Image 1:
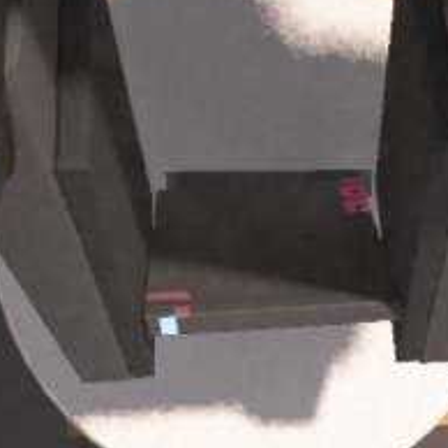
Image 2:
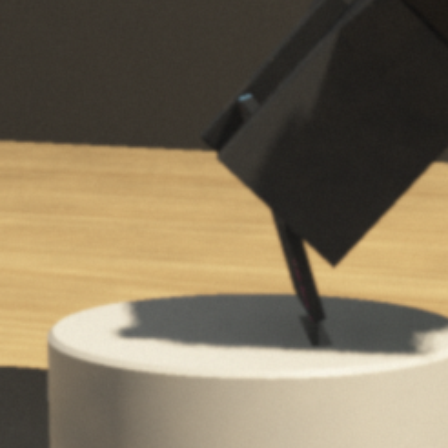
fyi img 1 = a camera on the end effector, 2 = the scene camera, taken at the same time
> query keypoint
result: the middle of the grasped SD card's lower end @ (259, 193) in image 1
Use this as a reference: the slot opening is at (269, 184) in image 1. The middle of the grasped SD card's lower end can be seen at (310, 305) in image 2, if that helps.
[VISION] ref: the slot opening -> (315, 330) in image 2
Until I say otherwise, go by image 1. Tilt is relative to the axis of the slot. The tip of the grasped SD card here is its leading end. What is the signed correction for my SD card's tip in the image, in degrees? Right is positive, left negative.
2°
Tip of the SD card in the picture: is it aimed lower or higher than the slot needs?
higher
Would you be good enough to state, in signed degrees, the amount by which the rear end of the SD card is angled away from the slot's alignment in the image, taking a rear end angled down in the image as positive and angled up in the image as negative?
+17°
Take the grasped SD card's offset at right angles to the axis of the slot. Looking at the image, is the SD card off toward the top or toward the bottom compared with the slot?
It's off toward the bottom of the image.
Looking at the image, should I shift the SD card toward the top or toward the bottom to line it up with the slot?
Shift it toward the top of the image.
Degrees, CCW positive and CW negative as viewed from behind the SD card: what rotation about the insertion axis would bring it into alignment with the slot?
-2°
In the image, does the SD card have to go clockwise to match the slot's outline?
Yes.
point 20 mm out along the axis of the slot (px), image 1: (273, 194)
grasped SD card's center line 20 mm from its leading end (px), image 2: (273, 181)
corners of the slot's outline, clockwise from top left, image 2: (298, 315), (318, 315), (333, 346), (311, 346)
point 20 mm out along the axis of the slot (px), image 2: (316, 200)
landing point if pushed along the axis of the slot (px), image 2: (309, 328)
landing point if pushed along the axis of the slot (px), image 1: (258, 191)
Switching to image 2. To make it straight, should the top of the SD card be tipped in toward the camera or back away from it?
It should be tipped 4 degrees back away from the camera.
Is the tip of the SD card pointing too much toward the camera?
No
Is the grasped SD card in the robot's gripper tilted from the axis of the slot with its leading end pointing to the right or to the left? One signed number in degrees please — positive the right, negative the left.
+17
